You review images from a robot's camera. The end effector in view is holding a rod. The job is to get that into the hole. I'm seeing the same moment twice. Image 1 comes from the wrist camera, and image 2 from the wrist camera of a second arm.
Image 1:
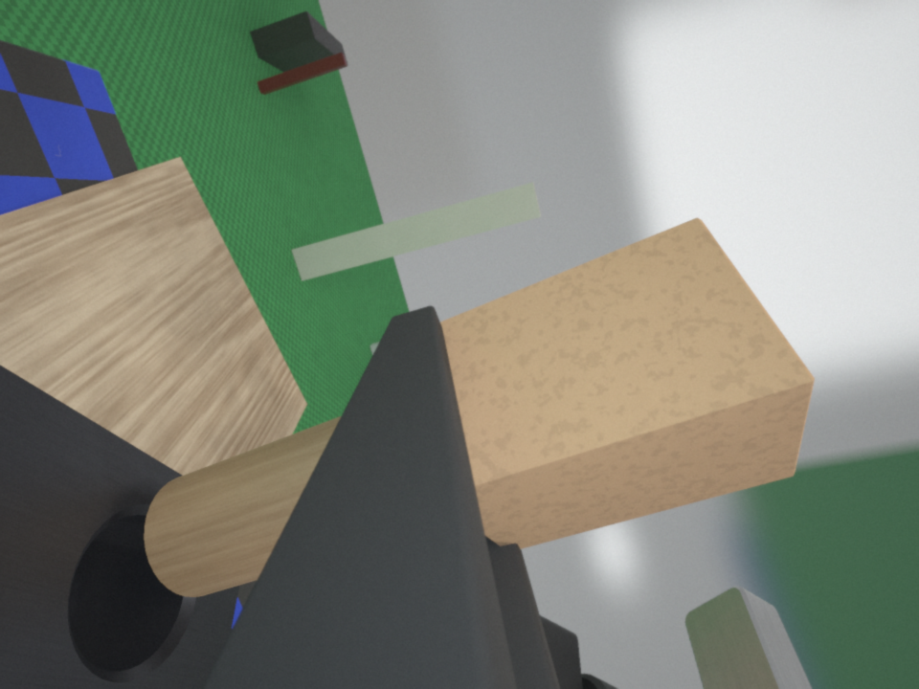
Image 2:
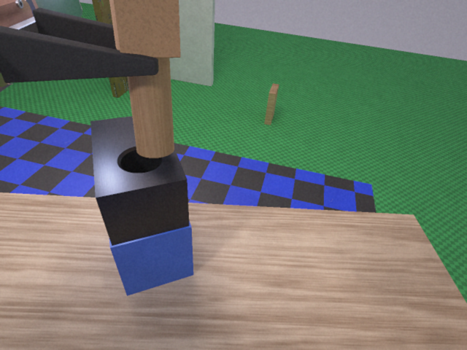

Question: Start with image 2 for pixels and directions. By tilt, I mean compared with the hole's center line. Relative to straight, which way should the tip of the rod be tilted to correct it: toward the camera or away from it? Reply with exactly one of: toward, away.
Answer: away

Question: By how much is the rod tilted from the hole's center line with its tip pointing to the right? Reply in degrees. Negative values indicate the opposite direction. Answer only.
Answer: -2
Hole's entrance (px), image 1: [142, 586]
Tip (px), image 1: [196, 533]
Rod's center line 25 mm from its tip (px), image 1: [287, 502]
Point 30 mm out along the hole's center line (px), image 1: [269, 566]
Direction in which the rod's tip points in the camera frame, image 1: [-0.90, 0.35, 0.25]
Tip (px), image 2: [155, 149]
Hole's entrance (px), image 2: [141, 158]
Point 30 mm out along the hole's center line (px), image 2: [135, 123]
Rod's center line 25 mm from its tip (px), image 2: [152, 116]
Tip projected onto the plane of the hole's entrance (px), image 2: [156, 158]
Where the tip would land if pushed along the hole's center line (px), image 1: [166, 538]

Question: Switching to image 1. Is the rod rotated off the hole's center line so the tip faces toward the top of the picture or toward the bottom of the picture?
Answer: Down

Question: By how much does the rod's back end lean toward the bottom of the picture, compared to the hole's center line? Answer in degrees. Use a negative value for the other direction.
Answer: -6
